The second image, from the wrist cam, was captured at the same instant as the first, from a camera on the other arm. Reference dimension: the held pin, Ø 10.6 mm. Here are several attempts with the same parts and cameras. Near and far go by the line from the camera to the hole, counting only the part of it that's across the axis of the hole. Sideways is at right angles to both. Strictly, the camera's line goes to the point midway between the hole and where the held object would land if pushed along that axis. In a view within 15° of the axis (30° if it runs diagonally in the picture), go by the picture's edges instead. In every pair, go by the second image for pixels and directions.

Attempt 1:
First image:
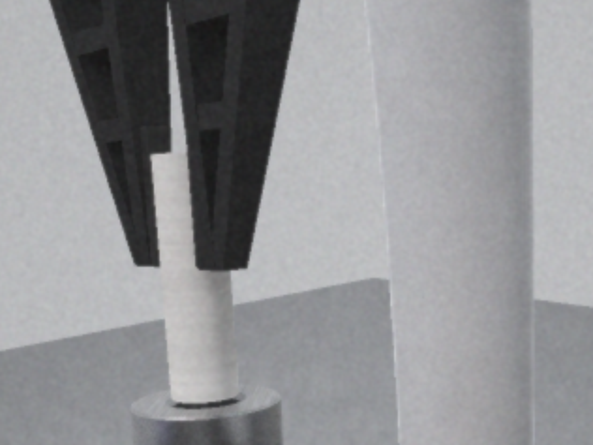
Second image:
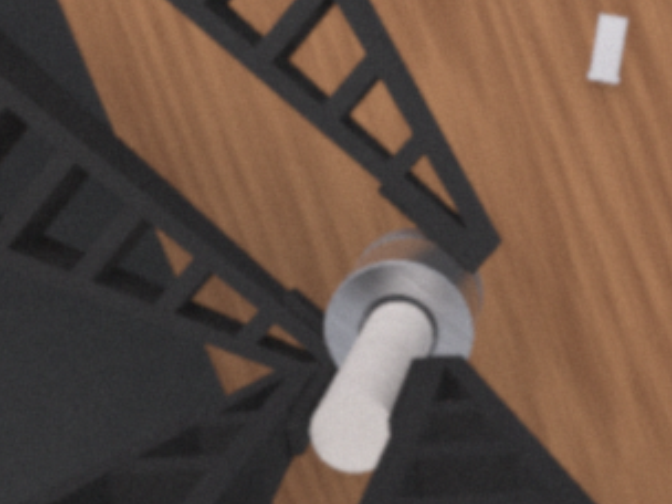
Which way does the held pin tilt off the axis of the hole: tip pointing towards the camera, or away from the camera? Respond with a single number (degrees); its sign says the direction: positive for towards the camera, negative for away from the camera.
0

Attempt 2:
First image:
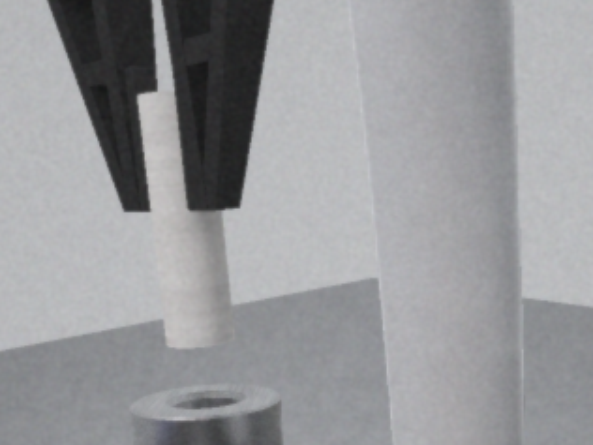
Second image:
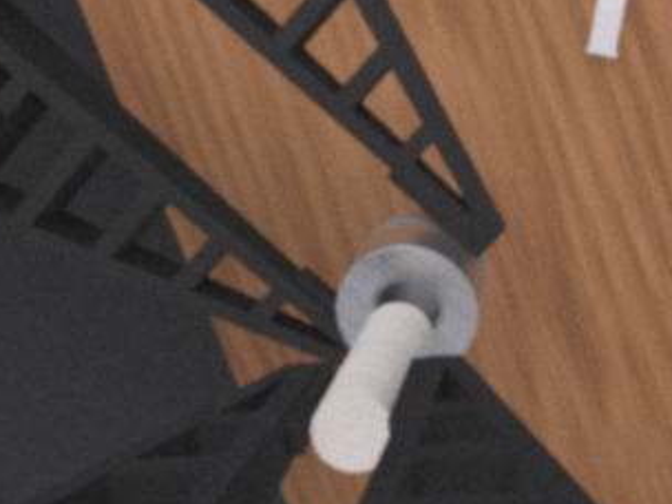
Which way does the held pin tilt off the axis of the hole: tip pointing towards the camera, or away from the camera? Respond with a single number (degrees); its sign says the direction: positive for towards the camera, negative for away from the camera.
-2

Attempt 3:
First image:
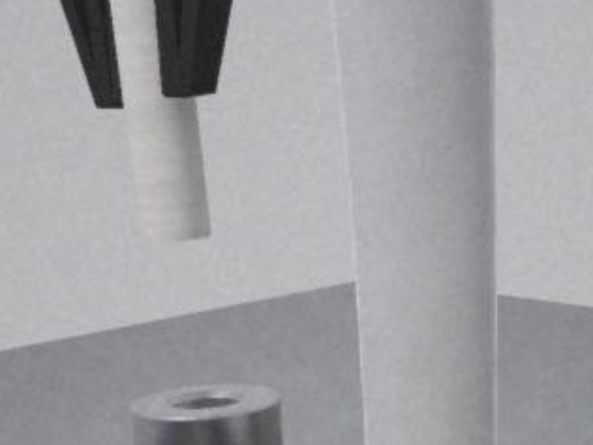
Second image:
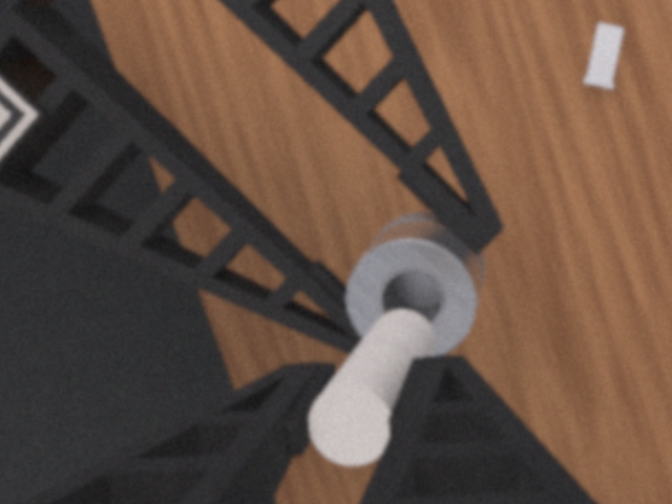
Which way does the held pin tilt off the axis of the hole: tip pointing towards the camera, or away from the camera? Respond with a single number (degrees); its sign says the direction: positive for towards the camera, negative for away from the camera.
-3

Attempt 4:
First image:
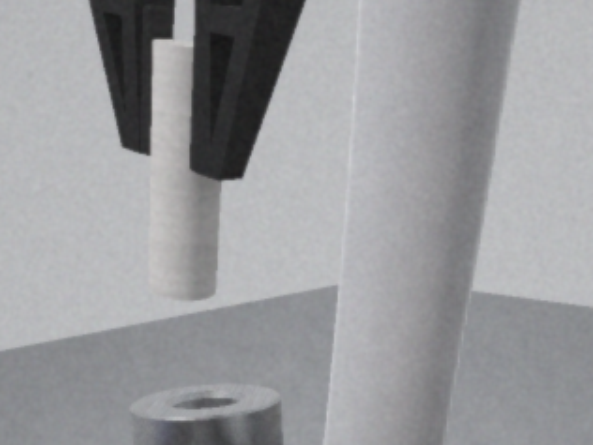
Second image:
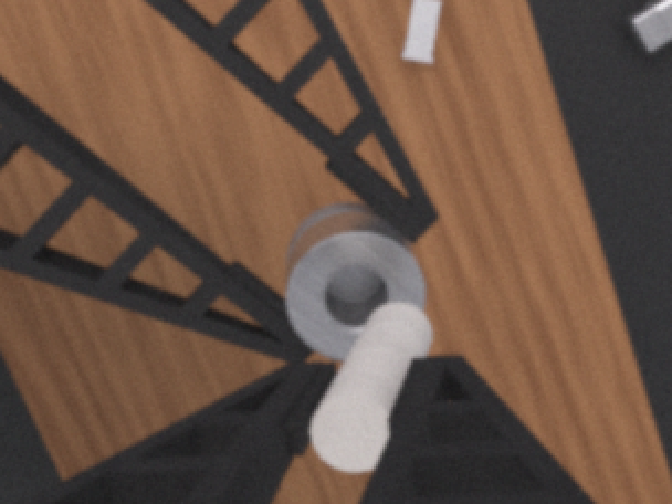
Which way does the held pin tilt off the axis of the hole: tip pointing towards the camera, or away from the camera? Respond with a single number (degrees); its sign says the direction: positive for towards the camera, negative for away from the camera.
-4

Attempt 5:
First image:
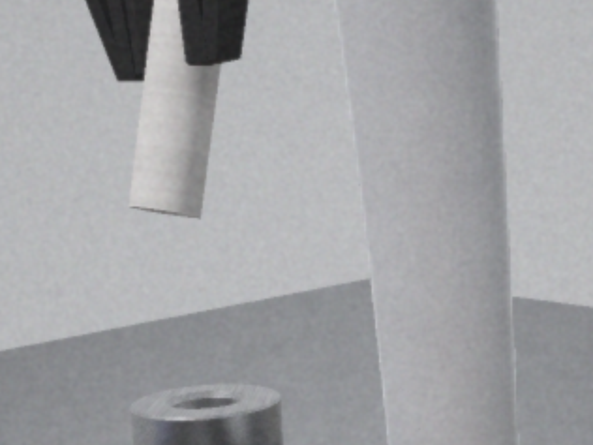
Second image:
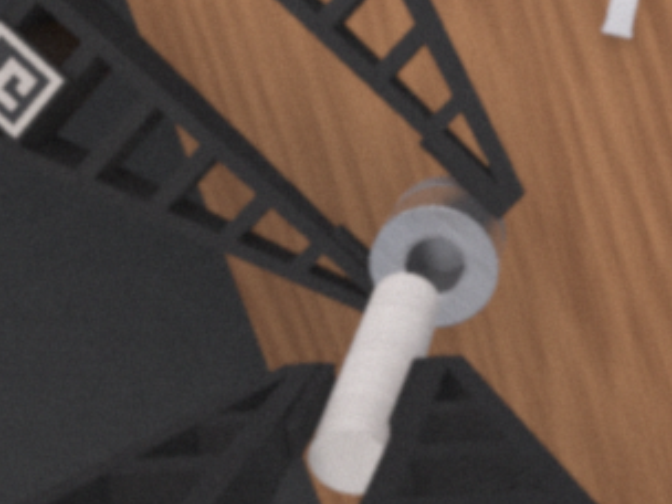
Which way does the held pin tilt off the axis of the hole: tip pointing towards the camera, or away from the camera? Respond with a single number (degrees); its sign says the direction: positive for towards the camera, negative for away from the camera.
12
